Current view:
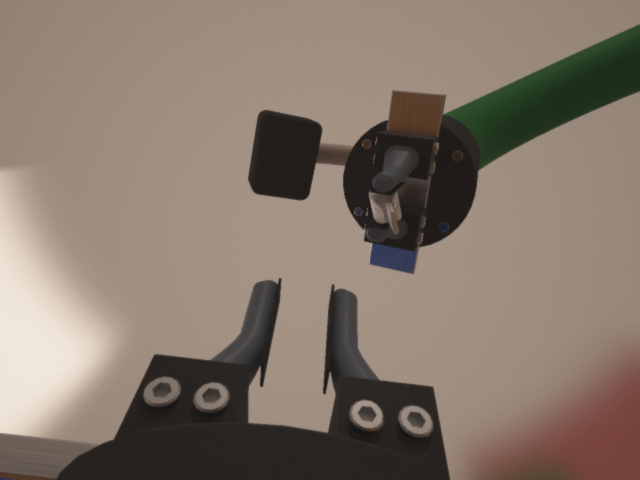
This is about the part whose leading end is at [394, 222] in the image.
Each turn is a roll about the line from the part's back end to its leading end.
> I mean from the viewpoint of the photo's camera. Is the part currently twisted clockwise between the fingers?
No
